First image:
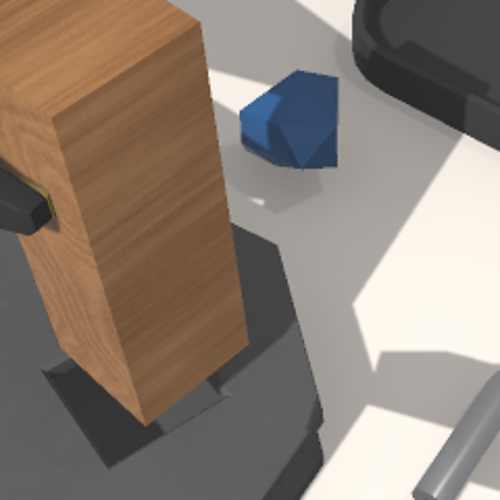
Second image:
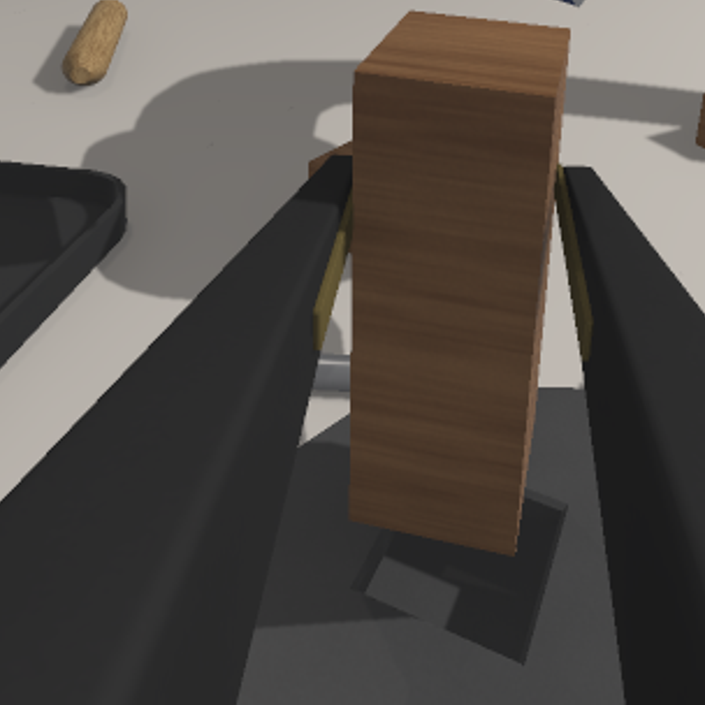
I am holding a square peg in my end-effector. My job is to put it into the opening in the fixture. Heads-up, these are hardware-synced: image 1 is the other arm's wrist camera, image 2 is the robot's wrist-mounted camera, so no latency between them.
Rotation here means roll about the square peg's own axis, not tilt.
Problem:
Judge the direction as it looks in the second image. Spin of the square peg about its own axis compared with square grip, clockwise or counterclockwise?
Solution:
Clockwise
